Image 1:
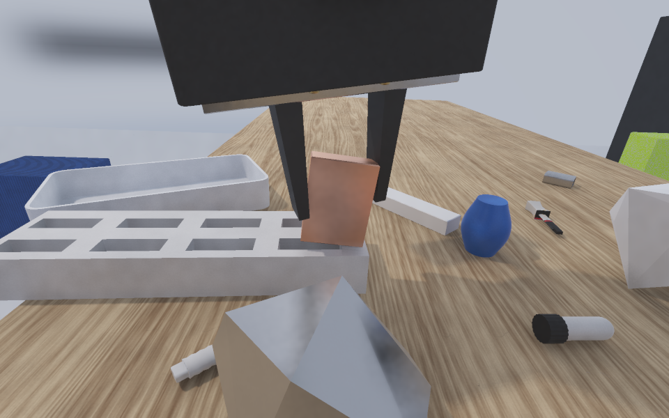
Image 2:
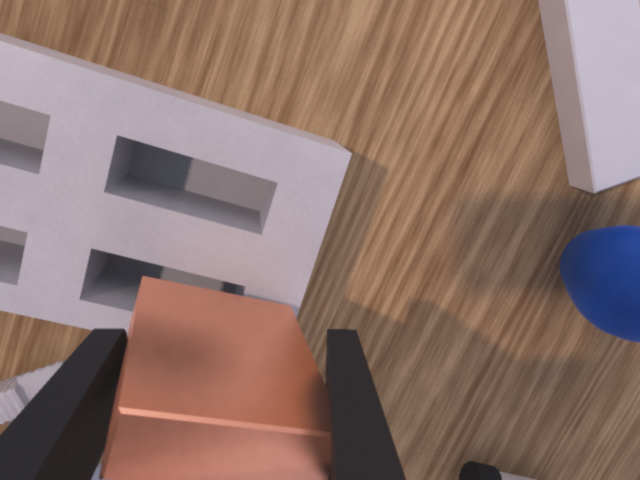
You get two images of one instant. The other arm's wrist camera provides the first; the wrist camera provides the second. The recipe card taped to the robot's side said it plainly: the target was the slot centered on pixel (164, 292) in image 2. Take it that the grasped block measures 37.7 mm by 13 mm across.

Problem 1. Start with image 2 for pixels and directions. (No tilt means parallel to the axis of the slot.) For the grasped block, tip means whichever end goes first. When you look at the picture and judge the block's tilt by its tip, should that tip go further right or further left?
The tip should go further right.

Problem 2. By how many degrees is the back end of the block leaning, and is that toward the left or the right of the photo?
7°, toward the right.

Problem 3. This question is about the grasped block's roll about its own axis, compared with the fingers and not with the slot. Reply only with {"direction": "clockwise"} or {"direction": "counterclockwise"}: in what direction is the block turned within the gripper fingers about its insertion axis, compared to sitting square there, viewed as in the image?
{"direction": "clockwise"}

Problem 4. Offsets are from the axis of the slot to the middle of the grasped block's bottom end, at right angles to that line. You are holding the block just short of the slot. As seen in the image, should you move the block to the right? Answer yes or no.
No

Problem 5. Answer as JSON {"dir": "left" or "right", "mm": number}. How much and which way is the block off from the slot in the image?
{"dir": "right", "mm": 13}

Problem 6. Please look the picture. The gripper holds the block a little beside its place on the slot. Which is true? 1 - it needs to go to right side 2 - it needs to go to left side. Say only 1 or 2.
2

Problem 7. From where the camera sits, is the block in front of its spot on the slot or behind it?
behind

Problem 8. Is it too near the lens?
No
